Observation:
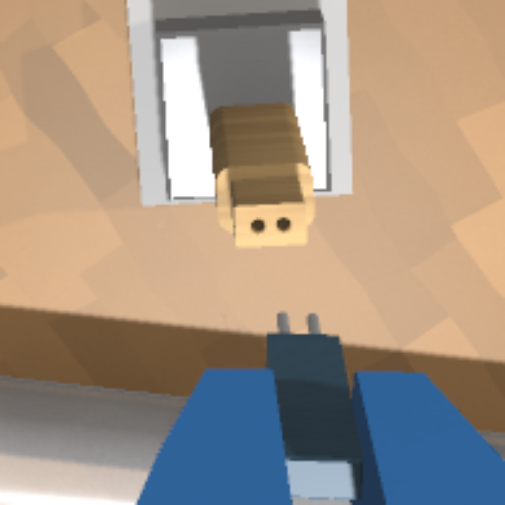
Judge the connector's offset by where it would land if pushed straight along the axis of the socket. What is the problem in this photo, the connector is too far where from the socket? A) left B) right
B
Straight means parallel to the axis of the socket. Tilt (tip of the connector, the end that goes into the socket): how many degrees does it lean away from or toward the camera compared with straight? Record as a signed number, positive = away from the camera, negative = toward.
2°
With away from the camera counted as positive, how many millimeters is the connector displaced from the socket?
-2.9 mm
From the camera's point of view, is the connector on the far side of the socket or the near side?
The near side
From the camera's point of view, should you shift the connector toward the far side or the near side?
The far side
